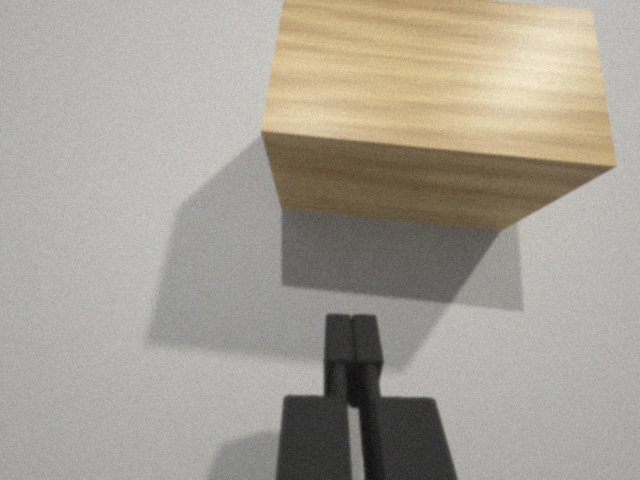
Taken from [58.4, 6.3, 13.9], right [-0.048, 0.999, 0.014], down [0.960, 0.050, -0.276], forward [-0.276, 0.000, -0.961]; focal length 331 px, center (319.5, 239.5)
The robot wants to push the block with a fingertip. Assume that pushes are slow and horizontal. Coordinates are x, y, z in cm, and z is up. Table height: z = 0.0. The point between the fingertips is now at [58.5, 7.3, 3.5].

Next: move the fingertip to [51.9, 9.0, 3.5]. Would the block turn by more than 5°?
No

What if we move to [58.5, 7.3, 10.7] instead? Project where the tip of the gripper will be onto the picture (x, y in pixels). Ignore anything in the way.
[423, 348]
